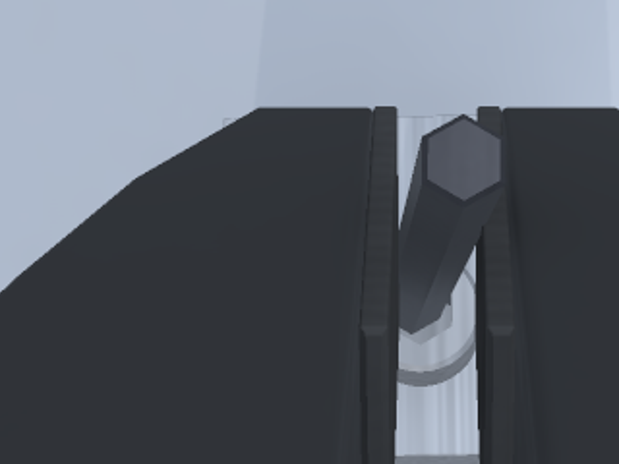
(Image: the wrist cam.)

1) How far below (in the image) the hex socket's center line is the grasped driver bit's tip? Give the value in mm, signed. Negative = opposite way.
0.0
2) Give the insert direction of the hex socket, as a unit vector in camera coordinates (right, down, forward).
[0.00, 0.35, 0.94]
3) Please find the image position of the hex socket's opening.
(419, 308)
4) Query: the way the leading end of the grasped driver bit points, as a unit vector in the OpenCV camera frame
[-0.06, 0.28, 0.96]
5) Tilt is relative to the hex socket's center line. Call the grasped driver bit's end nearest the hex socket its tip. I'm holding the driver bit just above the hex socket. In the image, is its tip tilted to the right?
No
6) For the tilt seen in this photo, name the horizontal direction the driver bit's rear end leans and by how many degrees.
Right, 3.5°
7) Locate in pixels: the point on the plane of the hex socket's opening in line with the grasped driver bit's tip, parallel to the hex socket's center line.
(412, 309)
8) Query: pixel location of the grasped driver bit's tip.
(411, 303)
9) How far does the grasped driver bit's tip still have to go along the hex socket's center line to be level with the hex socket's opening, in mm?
Unclear when looking along the axis: probably 0 to 14 mm. A side view would settle it.
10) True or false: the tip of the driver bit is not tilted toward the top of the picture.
False
